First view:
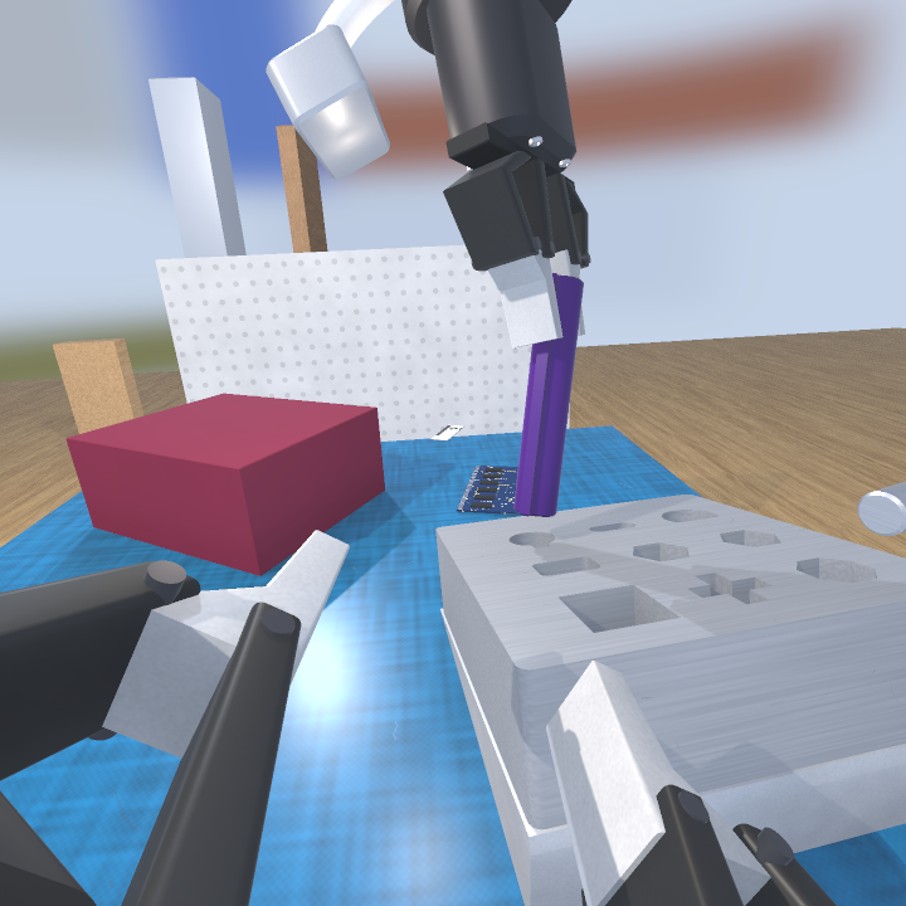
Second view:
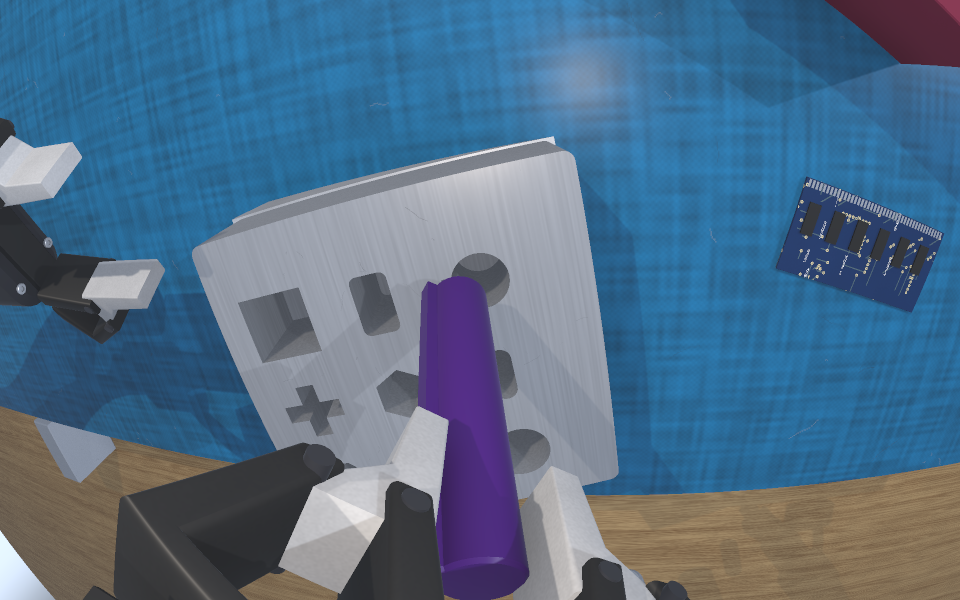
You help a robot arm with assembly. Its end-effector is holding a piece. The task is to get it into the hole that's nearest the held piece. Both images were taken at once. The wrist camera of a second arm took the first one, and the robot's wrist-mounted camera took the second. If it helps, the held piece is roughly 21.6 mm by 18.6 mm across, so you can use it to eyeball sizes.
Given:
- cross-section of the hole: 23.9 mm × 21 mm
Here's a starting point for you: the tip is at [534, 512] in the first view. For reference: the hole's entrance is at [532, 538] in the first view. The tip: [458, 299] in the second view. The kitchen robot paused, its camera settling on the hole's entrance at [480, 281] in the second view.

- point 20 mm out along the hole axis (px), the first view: [529, 495]
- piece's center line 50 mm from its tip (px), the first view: [548, 398]
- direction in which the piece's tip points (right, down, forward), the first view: [-0.10, 0.99, 0.09]
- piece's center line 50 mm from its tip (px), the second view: [466, 405]
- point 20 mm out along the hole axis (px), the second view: [482, 302]
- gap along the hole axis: 13.9 mm
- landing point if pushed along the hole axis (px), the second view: [458, 284]
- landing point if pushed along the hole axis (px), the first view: [536, 543]

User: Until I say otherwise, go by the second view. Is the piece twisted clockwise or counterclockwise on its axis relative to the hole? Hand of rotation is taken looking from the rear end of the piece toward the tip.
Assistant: clockwise

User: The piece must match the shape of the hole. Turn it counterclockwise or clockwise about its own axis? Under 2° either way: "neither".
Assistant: counterclockwise

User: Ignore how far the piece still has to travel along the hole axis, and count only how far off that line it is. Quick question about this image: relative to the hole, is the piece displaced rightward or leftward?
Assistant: It's displaced leftward.

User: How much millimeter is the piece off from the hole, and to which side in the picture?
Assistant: 7.7 mm to the left

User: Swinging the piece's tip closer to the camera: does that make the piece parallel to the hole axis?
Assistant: no

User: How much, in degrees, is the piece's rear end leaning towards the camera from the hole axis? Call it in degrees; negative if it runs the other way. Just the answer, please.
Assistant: -11

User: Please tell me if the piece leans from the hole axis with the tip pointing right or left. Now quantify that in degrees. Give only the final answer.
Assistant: left, 3°

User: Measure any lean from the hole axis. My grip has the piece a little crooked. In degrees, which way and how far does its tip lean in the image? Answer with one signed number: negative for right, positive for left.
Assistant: 3°

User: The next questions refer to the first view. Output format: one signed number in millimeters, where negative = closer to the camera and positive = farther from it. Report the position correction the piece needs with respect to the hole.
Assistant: 7.5

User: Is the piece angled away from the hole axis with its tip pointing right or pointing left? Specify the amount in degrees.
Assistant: left, 10°

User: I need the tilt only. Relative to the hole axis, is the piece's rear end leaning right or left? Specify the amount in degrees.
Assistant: right, 10°
